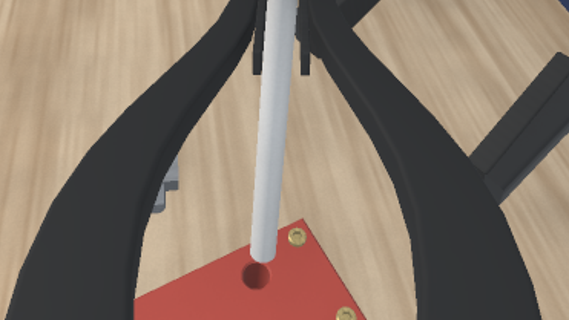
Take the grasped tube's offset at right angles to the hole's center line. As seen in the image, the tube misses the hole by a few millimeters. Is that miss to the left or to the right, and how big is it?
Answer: To the right, 1.1 mm

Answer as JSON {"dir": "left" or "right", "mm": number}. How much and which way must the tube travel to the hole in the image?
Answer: {"dir": "left", "mm": 1.1}

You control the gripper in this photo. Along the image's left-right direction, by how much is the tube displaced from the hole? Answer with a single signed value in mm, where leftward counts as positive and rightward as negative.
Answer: -1.1 mm

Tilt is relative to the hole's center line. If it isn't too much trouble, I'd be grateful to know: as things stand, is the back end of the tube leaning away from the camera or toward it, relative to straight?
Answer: Away

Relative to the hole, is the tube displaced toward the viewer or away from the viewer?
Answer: Away from the viewer

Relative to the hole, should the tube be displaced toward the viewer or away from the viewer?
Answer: Toward the viewer

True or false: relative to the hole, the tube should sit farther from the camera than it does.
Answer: False
